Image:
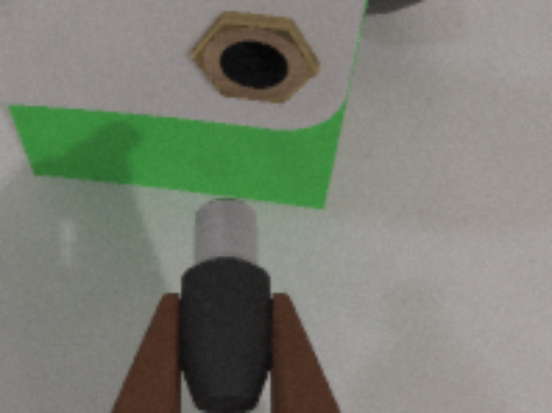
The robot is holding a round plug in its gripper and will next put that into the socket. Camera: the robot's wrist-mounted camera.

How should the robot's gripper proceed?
Swing the round plug's rear end 9 degrees left, pivoting on its tip. Move the round plug 22.8 mm to the near side. Then push it straight in.
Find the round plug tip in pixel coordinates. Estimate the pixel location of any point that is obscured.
(225, 209)
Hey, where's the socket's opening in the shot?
(253, 65)
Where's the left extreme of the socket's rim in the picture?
(219, 59)
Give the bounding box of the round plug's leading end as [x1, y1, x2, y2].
[204, 197, 247, 220]
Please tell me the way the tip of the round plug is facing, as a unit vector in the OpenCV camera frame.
[0.00, -0.93, 0.38]
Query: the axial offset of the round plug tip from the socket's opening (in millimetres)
13.3 mm
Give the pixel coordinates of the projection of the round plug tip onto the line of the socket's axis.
(241, 129)
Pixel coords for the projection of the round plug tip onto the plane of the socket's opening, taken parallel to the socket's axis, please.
(237, 149)
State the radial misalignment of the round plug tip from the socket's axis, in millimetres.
22.8 mm
